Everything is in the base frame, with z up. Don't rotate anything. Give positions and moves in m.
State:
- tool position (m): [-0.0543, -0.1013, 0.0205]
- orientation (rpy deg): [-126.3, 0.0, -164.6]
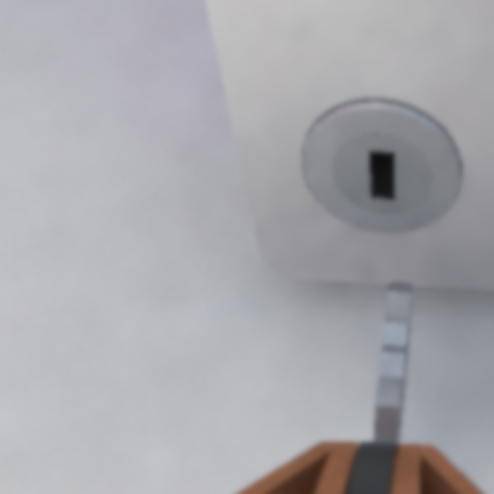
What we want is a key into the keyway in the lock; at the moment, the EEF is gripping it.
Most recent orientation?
[-126.3, 0.0, -164.6]
